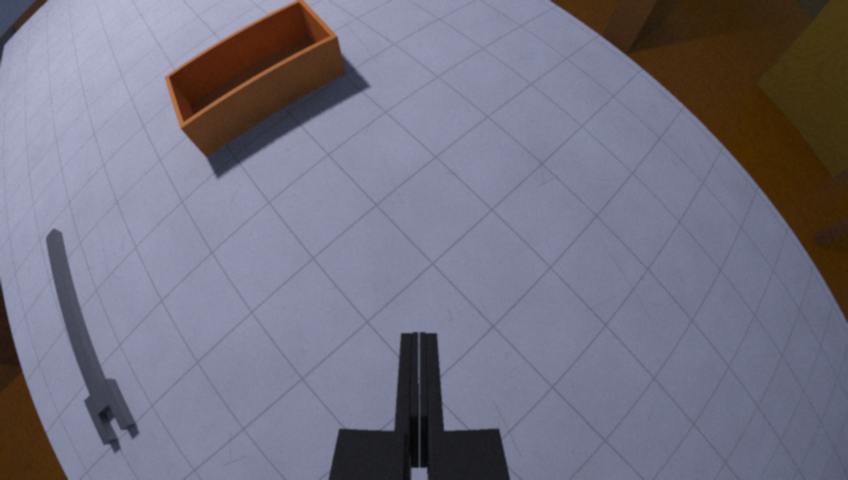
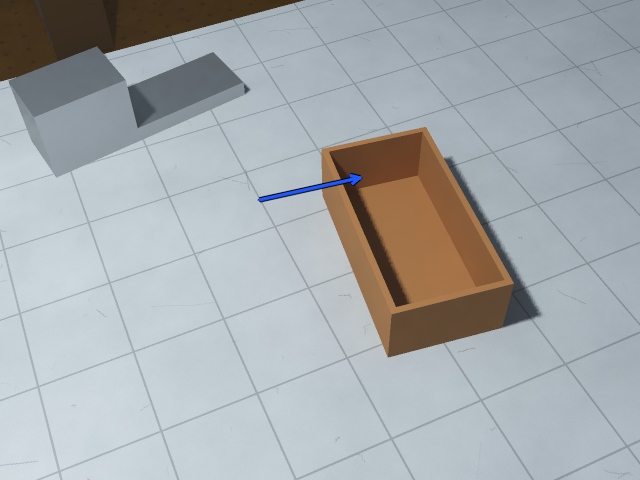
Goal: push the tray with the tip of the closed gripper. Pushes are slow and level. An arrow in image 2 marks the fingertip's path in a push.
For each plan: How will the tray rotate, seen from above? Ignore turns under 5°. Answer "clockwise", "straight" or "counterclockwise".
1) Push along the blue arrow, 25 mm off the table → clockwise
